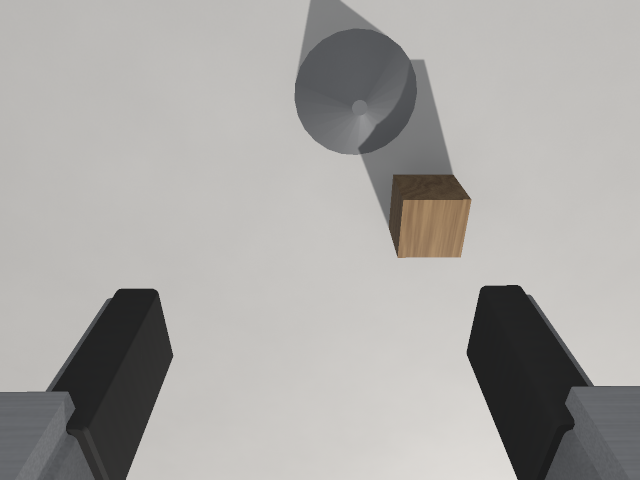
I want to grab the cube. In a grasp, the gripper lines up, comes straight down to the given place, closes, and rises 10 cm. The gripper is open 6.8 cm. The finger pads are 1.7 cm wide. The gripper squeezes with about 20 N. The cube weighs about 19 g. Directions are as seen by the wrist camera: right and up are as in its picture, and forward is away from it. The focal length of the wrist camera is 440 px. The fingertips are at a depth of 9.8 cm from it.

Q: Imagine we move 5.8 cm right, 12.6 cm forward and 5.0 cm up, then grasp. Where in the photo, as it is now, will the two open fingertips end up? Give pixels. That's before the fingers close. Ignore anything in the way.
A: (368, 178) and (501, 177)

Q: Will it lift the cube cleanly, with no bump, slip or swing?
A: Yes

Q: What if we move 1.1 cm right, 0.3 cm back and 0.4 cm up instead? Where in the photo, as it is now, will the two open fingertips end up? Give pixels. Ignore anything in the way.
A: (214, 310) and (529, 308)

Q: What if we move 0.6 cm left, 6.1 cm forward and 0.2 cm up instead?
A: (209, 285) and (397, 283)
